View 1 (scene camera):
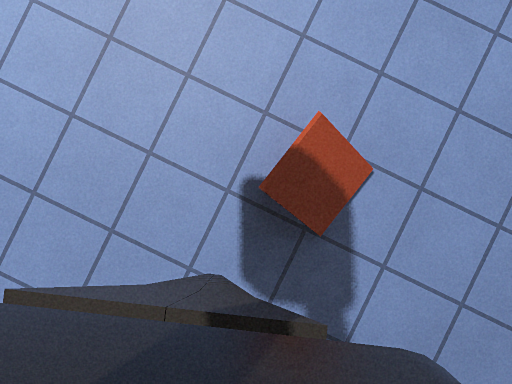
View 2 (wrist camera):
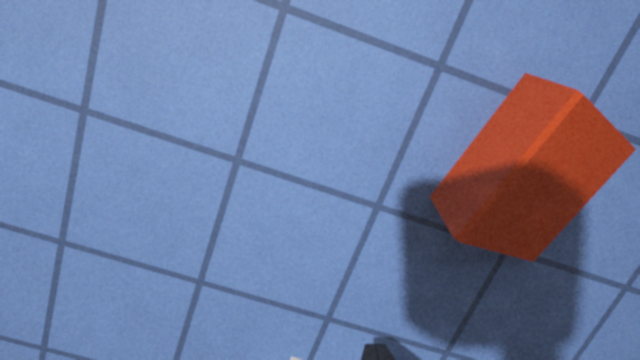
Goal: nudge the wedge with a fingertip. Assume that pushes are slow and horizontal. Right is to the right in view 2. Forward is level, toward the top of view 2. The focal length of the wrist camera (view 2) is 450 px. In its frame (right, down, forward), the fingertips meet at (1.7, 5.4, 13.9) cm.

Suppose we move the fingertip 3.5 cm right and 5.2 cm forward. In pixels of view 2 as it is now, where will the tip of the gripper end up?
(511, 201)

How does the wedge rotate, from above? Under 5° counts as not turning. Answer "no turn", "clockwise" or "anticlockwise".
no turn

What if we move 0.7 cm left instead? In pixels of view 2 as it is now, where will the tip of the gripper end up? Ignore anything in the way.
(350, 355)

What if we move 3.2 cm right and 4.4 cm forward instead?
(497, 228)
